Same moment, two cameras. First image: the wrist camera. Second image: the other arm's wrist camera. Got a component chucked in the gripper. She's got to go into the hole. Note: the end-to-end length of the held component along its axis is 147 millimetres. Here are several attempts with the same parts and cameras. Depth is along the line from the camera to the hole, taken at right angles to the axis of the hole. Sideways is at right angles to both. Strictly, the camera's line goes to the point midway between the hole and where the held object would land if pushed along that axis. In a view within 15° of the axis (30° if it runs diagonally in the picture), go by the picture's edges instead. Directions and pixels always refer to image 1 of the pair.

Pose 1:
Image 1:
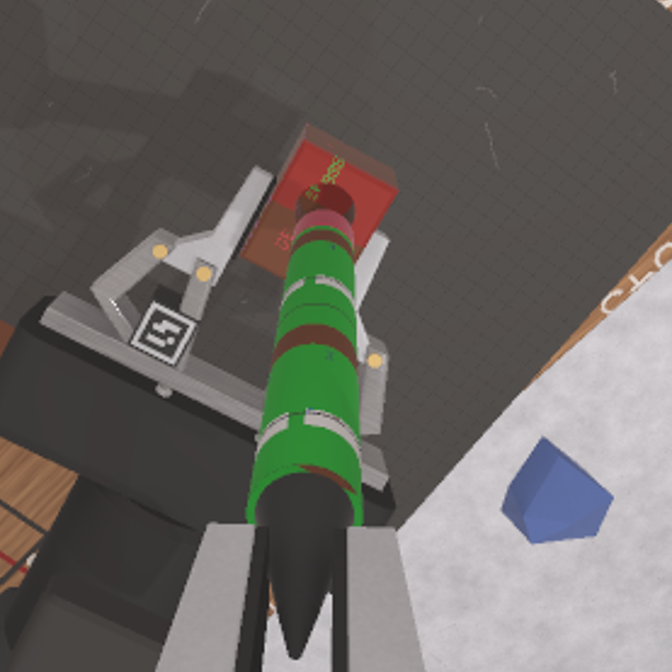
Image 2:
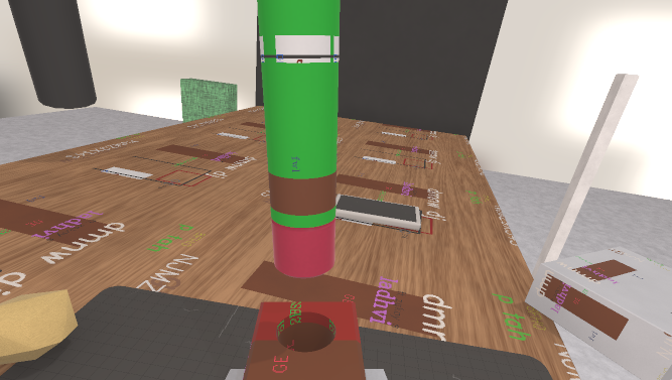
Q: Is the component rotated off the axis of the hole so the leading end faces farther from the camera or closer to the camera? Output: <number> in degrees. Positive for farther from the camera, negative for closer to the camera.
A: 0
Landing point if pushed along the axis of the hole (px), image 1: [325, 212]
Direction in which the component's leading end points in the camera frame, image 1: [0.03, -0.27, 0.96]

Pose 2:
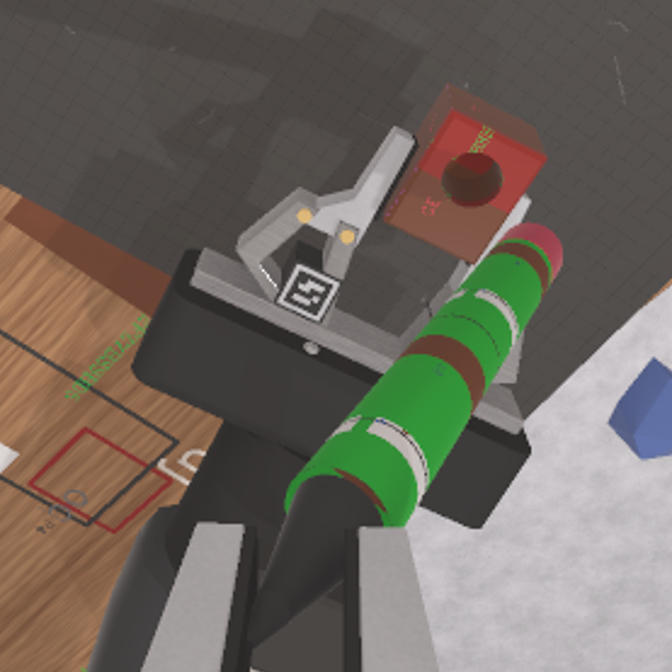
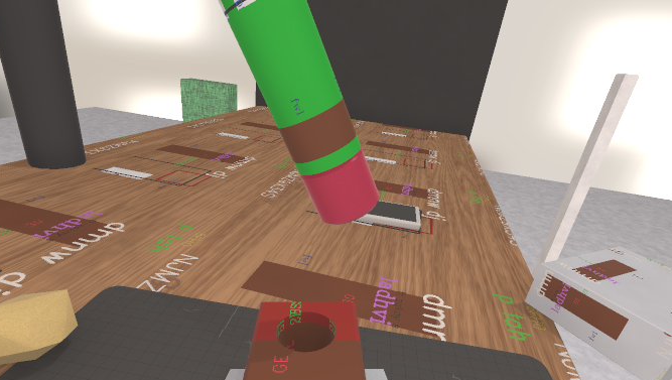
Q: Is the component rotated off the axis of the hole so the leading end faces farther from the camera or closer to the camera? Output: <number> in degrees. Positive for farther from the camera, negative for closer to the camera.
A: 15
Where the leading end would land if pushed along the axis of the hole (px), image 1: [513, 189]
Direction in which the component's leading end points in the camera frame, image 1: [0.43, -0.24, 0.87]

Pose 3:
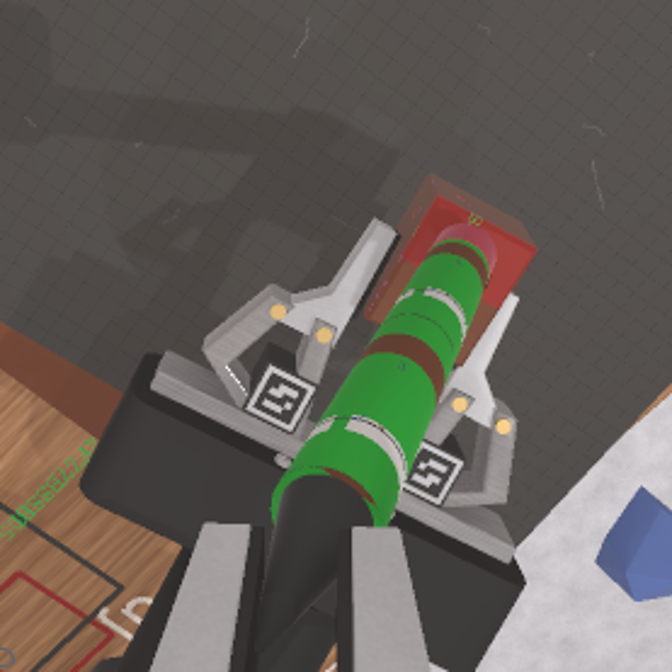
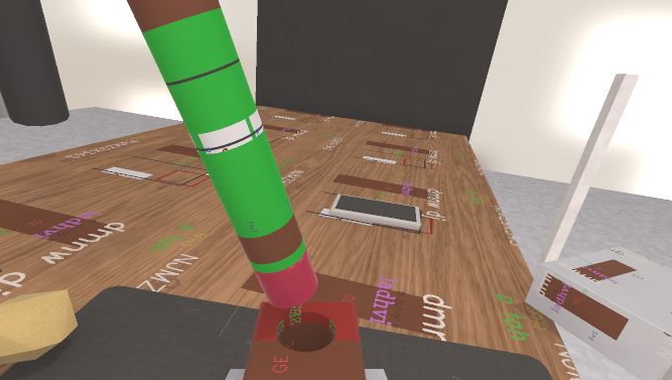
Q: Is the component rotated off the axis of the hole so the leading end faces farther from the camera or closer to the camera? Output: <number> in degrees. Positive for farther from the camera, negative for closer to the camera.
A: 7
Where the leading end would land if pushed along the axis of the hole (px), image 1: [461, 241]
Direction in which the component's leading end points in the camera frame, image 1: [0.31, -0.24, 0.92]

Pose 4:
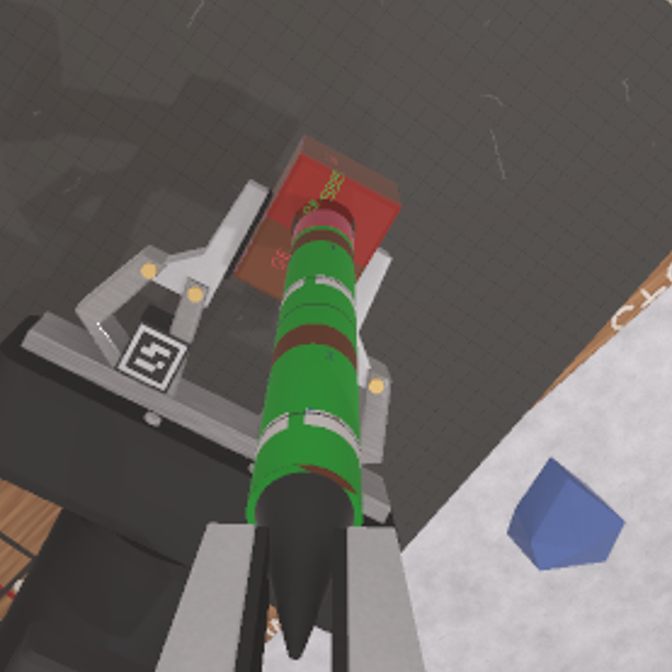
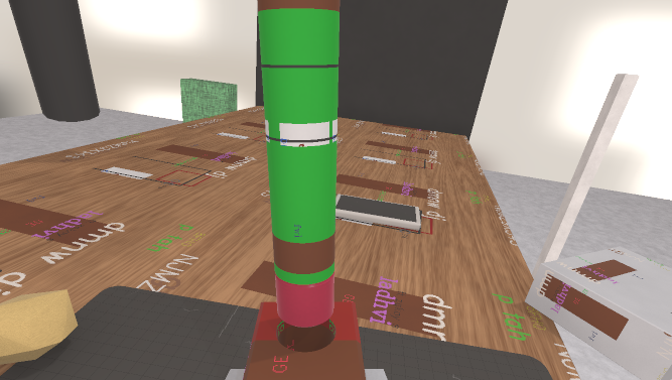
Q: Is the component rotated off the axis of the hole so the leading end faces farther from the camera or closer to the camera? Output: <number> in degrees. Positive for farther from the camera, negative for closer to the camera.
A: 0
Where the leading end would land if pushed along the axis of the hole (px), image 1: [323, 229]
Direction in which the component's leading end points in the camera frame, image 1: [0.03, -0.27, 0.96]

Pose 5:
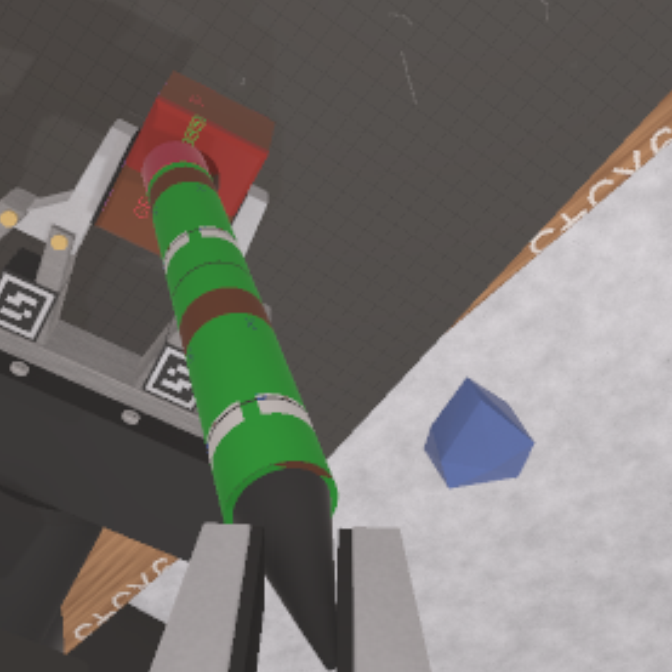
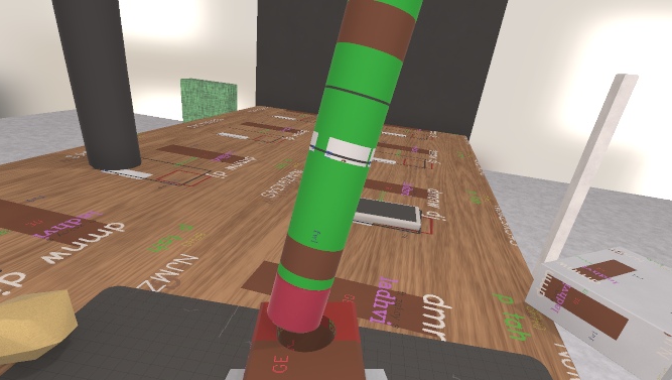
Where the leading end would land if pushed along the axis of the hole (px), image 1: [175, 165]
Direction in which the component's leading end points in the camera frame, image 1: [-0.27, -0.40, 0.87]

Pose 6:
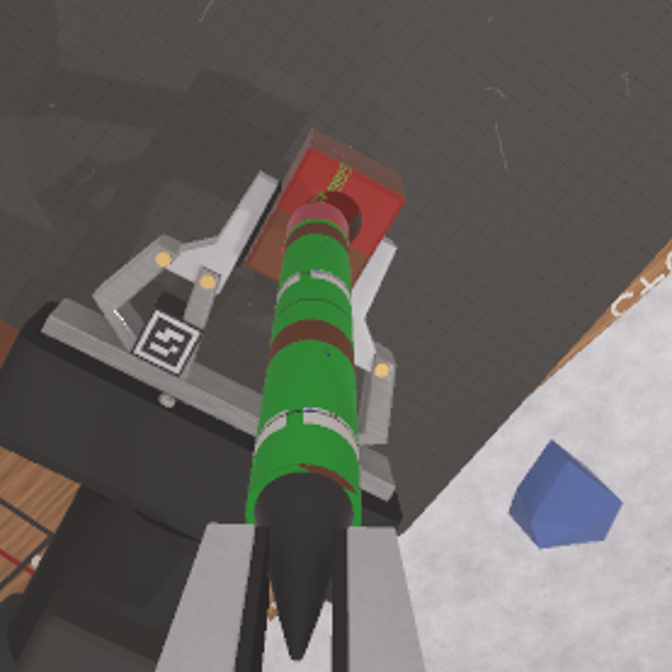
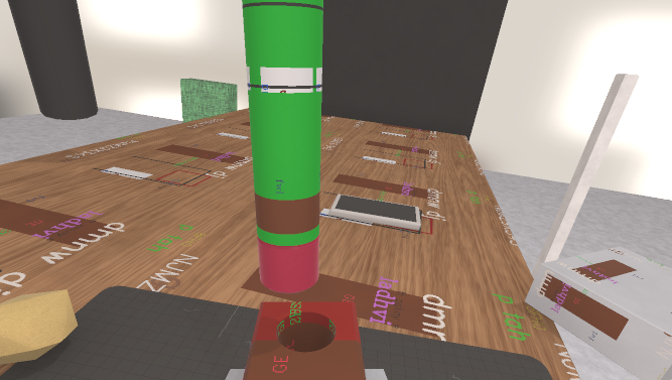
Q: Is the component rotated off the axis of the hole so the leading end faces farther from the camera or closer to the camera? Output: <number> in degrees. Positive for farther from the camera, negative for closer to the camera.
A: 0
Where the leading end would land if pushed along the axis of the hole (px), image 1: [320, 209]
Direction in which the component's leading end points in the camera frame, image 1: [0.01, -0.28, 0.96]
